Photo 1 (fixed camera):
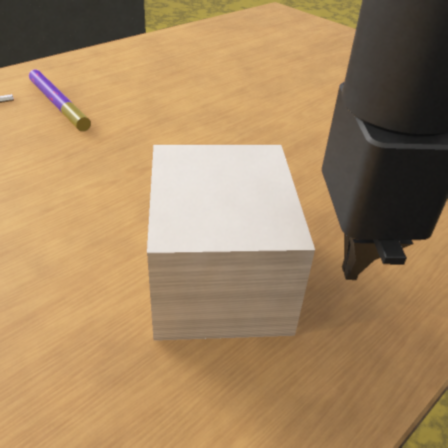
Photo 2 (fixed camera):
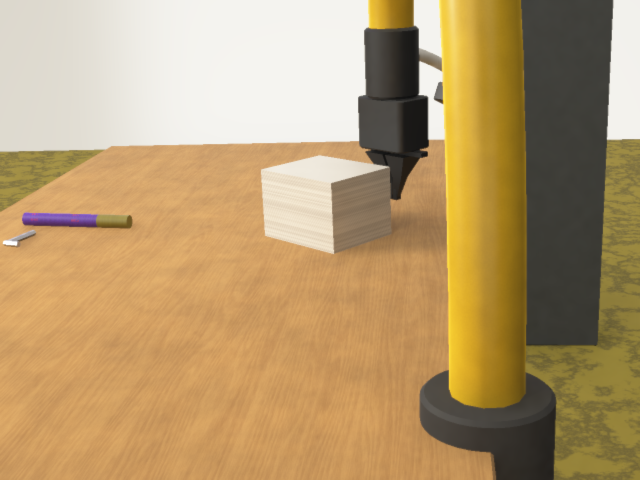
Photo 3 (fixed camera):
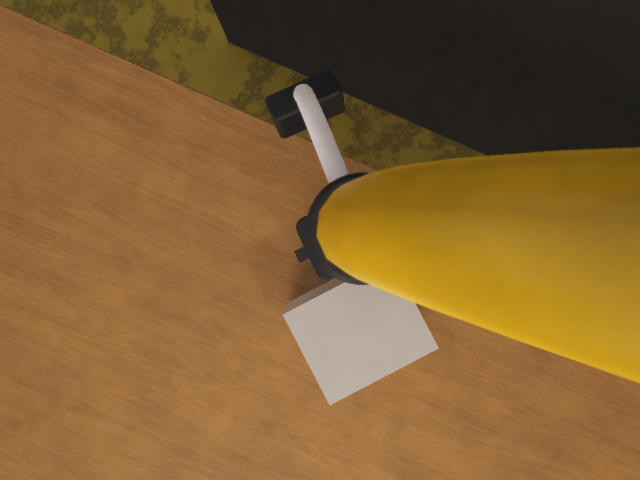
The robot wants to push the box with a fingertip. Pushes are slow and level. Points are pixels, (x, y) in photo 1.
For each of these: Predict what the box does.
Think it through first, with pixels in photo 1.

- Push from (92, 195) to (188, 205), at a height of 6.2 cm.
Center of mass: (221, 236)
Looking along the push, its line passes 0.1 cm left of the center of mass.
That leaves almost no lever to turn it.
Answer: It slides along with almost no turn.
